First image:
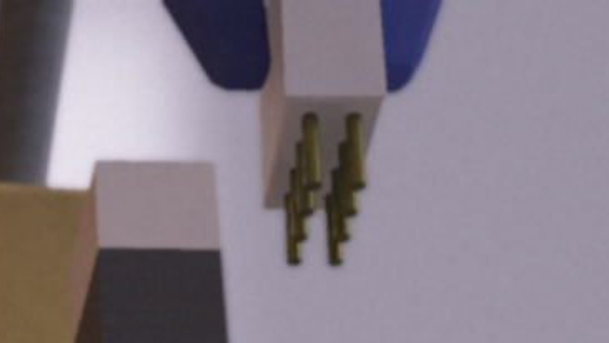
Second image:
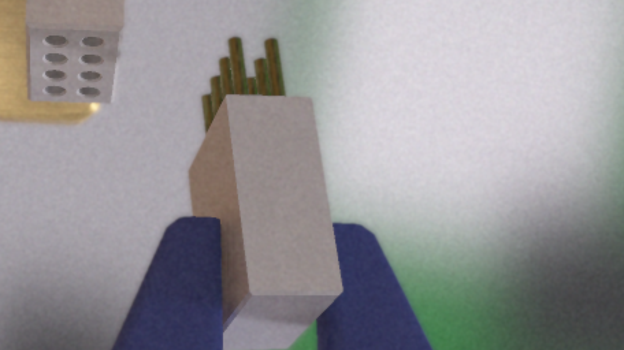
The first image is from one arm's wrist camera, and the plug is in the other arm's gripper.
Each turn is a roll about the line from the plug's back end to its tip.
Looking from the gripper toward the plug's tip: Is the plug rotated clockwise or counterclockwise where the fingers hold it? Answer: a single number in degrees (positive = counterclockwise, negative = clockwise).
-6
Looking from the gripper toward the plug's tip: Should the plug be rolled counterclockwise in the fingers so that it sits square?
yes
